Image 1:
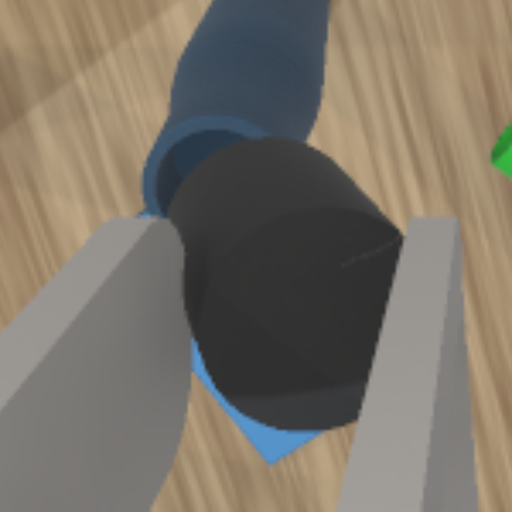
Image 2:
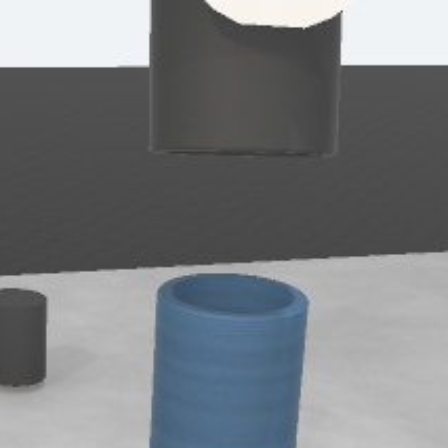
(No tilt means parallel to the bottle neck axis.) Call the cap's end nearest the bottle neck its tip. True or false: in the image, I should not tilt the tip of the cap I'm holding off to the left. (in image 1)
True
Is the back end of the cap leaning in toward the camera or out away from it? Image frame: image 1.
toward
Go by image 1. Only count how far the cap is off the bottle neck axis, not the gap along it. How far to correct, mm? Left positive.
6 mm
